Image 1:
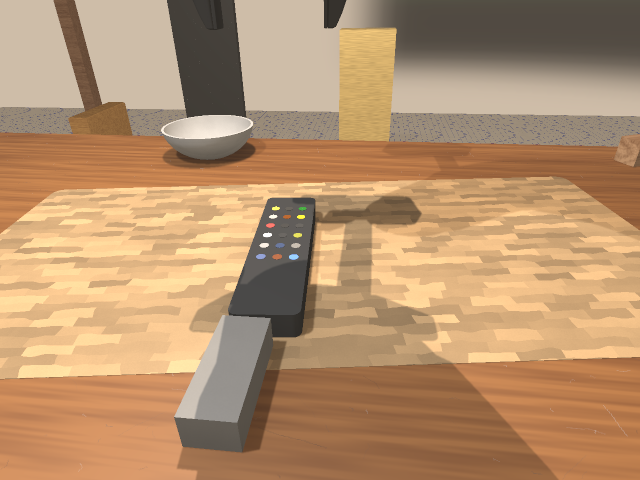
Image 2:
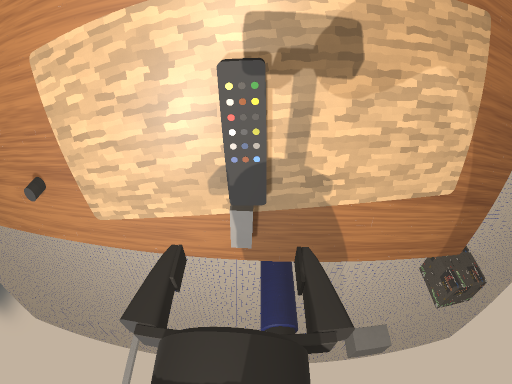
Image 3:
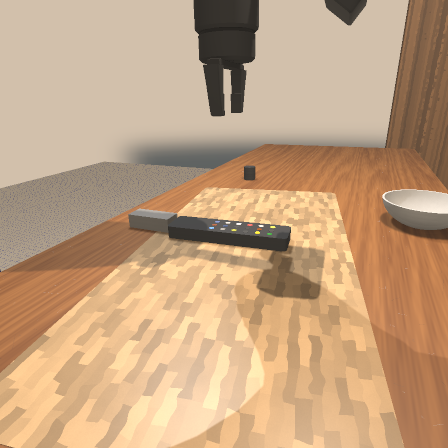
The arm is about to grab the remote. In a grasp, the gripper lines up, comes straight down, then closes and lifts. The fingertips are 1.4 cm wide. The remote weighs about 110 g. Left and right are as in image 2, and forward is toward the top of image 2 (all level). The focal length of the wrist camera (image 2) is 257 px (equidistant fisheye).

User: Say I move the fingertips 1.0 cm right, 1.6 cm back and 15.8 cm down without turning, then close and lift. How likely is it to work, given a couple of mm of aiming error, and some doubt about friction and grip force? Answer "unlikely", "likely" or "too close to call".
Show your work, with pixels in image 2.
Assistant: Open fingertips: (228, 148) and (286, 149)
Their height above the table: 0.7 cm
Way in: a finger hits the remote at (225, 147).
Answer: unlikely

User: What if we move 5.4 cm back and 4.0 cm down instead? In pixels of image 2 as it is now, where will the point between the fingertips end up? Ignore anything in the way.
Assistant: (244, 257)

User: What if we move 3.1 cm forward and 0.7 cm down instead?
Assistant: (237, 203)

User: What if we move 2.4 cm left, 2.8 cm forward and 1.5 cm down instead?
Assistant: (194, 197)

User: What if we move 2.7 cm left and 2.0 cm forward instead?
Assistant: (185, 228)

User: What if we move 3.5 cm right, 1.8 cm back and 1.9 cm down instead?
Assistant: (294, 248)

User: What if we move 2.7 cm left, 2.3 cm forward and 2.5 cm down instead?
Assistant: (194, 193)

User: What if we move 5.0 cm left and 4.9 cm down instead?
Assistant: (175, 198)

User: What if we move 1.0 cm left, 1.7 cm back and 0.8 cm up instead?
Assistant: (223, 282)
